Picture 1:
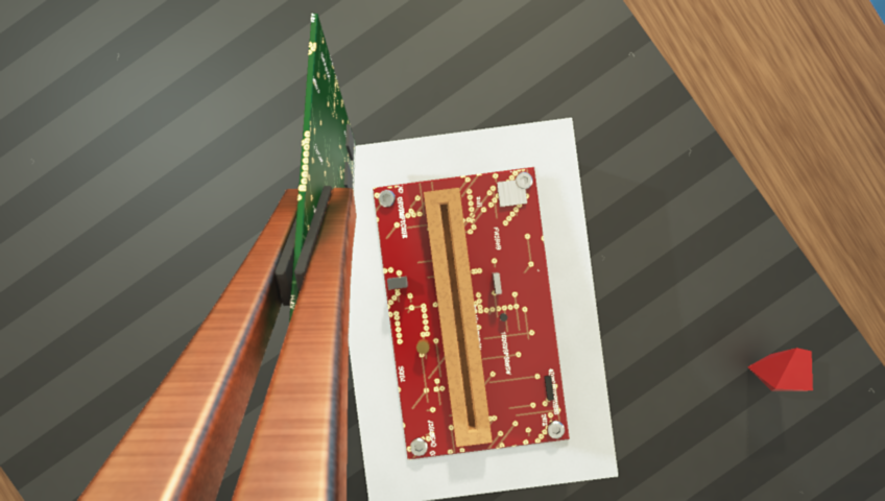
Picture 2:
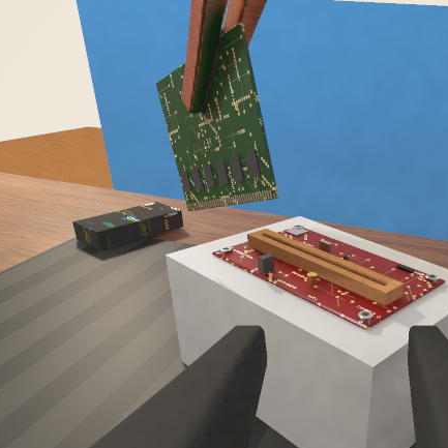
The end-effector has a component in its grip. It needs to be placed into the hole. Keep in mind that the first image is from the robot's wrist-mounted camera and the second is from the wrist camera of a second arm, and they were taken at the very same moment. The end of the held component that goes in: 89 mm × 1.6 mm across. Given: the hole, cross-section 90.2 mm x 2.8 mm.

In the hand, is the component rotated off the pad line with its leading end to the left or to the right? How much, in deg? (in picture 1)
Left, 0.5°
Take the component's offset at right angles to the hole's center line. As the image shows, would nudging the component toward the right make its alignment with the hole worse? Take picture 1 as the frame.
No
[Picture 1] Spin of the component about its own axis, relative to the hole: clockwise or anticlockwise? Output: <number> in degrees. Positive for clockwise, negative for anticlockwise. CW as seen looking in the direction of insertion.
6.3
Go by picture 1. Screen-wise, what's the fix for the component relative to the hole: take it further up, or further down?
Take it further down on the screen.
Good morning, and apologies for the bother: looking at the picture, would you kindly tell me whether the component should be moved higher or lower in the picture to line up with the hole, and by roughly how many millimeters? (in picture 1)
Lower, by 23.4 mm
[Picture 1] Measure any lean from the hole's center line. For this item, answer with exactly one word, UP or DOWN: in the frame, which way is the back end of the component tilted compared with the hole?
UP
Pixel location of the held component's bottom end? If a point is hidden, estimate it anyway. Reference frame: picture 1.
[349, 259]
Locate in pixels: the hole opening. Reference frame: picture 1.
[457, 317]
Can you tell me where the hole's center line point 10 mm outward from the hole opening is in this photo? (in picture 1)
[458, 320]
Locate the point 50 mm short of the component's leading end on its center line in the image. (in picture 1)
[318, 200]
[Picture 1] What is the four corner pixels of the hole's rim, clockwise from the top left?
[440, 207], [447, 206], [475, 427], [468, 428]
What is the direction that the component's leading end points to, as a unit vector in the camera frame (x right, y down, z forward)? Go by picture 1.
[0.01, 0.32, 0.95]
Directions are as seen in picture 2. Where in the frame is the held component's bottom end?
[227, 205]
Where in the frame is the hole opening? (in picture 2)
[318, 256]
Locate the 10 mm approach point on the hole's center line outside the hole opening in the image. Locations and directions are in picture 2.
[318, 238]
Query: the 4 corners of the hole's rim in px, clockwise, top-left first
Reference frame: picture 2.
[262, 234], [266, 233], [385, 282], [382, 284]
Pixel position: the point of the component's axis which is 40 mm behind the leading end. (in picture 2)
[207, 118]
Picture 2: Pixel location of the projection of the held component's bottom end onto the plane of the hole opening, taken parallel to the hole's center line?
[231, 258]
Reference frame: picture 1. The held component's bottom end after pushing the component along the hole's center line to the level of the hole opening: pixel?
[361, 257]
